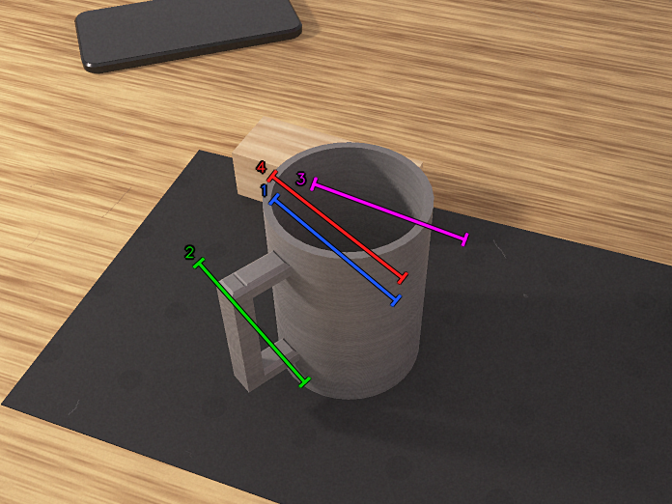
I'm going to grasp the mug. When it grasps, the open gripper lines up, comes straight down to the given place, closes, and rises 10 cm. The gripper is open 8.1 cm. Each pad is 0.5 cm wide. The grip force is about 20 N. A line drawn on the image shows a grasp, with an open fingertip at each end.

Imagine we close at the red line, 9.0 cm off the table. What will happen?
It's held firmly, and lifts cleanly.
